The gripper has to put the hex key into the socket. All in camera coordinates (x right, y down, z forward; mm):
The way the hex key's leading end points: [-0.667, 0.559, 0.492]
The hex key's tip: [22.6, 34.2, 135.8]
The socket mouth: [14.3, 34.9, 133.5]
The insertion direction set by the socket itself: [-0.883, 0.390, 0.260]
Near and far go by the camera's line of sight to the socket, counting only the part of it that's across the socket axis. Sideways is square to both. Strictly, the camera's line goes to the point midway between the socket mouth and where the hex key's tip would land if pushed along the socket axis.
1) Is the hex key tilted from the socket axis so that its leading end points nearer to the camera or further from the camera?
Further
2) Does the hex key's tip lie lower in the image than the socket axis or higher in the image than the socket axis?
Lower
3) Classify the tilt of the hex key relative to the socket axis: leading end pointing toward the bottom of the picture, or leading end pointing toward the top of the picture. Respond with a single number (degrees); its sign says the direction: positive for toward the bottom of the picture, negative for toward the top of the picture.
9
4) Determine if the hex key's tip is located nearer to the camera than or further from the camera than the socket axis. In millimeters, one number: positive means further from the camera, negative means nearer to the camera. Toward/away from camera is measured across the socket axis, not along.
4.9
